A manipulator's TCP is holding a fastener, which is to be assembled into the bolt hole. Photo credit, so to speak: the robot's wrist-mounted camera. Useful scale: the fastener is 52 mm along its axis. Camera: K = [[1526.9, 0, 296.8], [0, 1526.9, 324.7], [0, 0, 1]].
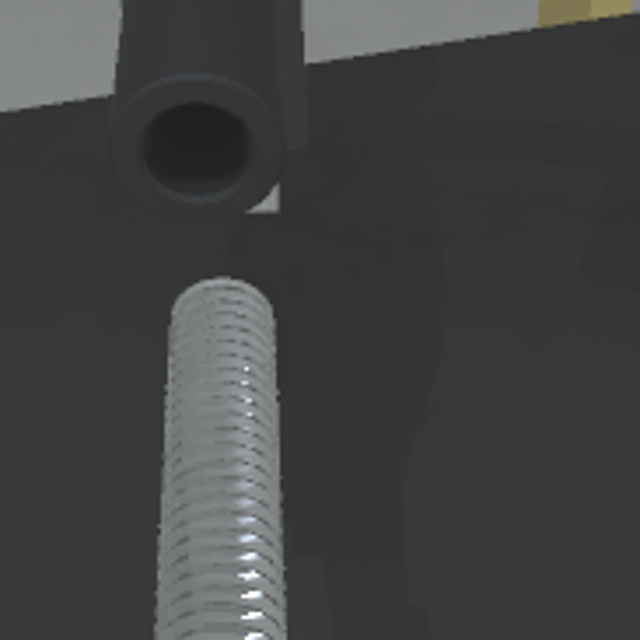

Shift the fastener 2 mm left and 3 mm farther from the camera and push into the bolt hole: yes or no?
No. That move goes the wrong way. Shift the fastener 2 mm left and 3 mm closer to the camera. Then guide it straight in.
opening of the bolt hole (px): [196, 153]
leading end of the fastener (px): [222, 316]
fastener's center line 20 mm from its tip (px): [221, 507]
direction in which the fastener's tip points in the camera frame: [-0.03, -0.63, 0.78]
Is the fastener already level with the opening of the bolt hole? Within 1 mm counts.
no
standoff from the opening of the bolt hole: 18 mm
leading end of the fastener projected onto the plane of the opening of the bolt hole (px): [222, 180]
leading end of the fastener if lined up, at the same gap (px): [193, 288]
